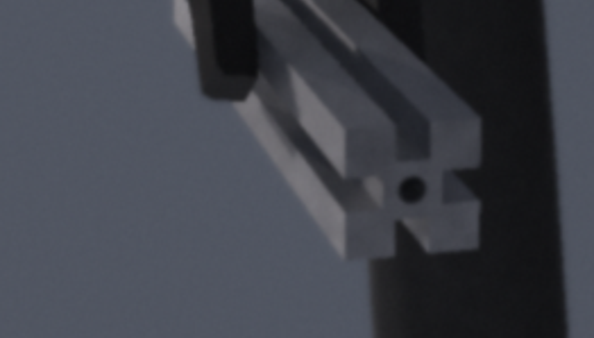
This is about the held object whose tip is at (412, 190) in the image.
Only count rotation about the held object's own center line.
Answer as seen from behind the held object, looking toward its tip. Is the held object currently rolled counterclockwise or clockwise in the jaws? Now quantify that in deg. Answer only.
8 degrees clockwise
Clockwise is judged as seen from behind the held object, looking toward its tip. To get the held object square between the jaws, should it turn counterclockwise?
Yes
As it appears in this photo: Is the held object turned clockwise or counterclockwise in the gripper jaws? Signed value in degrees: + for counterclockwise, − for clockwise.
8
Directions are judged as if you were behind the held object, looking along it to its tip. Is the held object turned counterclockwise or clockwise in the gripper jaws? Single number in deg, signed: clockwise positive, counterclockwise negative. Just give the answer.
8
